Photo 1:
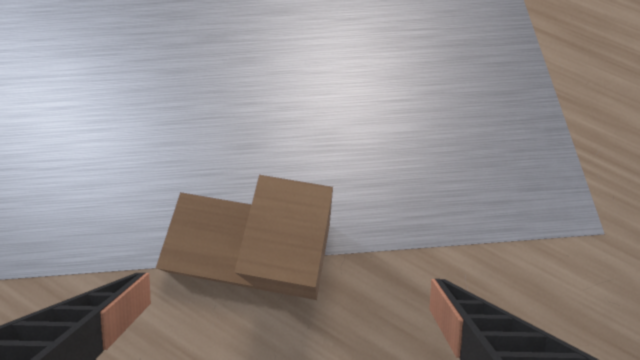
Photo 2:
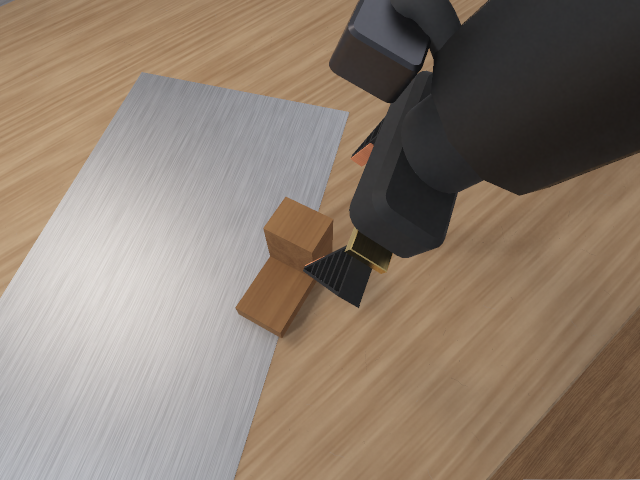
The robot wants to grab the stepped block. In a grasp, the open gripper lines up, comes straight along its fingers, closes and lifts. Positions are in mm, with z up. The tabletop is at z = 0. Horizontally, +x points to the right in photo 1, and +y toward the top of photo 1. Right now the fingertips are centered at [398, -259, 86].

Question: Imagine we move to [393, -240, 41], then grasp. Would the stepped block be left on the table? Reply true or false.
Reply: false

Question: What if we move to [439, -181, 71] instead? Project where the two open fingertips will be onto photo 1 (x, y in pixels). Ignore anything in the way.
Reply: [289, 107] and [498, 110]

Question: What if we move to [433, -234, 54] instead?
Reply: [273, 236] and [488, 240]
